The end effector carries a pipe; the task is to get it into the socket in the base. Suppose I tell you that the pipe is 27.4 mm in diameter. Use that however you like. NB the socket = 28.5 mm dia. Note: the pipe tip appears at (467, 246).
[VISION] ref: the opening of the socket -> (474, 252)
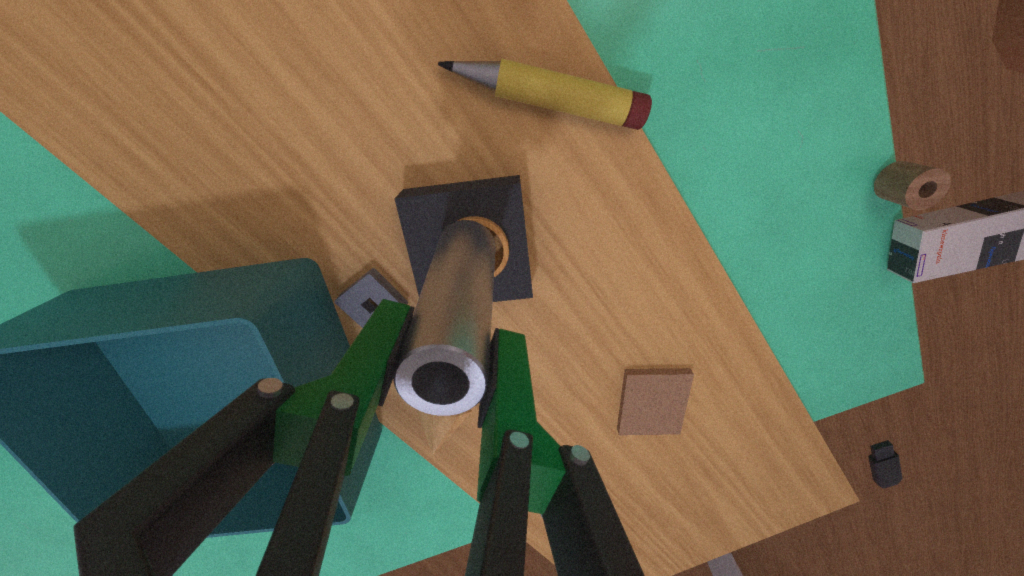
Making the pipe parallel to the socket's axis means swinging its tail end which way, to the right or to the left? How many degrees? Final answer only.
1° left

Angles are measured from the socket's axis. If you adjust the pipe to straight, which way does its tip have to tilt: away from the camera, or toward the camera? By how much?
Away from the camera, 3 degrees

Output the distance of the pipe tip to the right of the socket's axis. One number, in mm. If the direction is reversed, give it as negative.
-4.1

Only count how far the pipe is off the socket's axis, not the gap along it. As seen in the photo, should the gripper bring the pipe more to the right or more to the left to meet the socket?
It should bring it more to the right.

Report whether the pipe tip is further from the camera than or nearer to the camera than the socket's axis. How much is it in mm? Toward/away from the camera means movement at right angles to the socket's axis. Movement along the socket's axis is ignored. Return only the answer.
2.6 mm nearer

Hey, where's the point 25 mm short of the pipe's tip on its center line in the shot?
(462, 270)

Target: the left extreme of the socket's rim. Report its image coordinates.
(446, 245)

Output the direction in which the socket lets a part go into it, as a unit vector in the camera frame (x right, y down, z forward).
[0.00, -0.45, 0.89]

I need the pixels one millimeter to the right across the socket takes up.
2.0

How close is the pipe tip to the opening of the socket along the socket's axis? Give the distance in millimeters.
1.8 mm

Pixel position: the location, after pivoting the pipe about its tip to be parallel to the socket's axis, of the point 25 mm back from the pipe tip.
(461, 268)

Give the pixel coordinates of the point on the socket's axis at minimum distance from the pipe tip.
(474, 253)

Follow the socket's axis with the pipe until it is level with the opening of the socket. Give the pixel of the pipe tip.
(467, 245)
